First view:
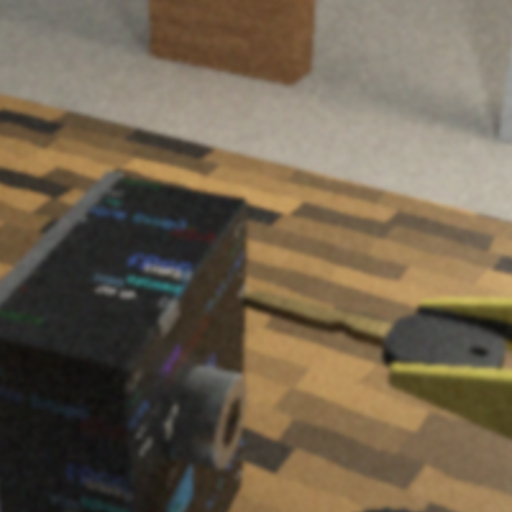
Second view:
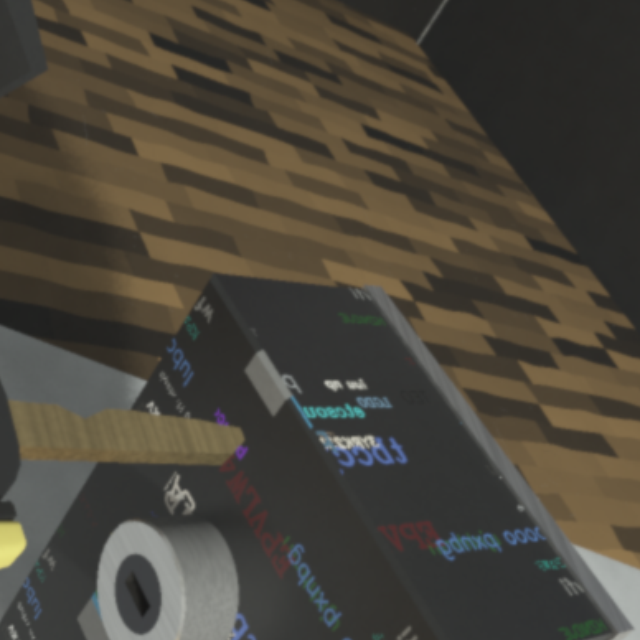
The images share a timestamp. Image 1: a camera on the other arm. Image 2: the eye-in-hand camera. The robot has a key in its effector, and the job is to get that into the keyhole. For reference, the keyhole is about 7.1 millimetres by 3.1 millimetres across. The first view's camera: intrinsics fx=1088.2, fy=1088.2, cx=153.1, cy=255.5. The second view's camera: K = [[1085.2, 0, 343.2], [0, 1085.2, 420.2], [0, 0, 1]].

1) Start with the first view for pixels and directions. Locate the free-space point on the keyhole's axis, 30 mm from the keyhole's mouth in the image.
[352, 452]

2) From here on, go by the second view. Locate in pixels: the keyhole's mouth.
[137, 594]

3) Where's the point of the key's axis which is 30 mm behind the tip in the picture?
[36, 430]

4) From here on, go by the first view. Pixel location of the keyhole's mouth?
[232, 422]

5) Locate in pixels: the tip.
[243, 298]

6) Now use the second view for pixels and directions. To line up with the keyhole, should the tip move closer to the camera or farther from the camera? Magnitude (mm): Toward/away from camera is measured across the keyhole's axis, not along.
Farther, 30.2 mm

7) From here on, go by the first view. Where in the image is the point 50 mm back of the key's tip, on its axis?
[465, 356]

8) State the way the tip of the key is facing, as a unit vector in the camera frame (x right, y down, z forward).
[-0.89, -0.22, 0.40]

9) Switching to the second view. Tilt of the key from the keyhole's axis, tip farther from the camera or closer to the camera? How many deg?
Closer, 3°

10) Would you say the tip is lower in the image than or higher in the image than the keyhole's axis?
Higher

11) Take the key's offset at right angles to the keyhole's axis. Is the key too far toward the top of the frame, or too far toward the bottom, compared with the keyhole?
Too far toward the top

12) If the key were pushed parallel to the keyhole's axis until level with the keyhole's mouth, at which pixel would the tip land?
[249, 439]

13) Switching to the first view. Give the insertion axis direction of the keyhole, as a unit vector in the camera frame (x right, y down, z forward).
[-0.92, -0.18, 0.34]

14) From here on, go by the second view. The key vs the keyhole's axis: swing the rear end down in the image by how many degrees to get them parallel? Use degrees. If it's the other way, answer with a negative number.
4

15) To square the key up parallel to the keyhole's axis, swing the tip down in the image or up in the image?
Up

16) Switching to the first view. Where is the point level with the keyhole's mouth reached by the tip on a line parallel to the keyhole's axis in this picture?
[233, 296]

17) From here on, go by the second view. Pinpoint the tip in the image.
[237, 439]

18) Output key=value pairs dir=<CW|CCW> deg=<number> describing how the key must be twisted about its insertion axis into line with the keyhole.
dir=CCW deg=9

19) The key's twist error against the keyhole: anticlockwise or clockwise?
The twist error is clockwise.

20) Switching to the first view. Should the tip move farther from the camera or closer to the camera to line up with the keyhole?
Farther

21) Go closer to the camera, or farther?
Farther.
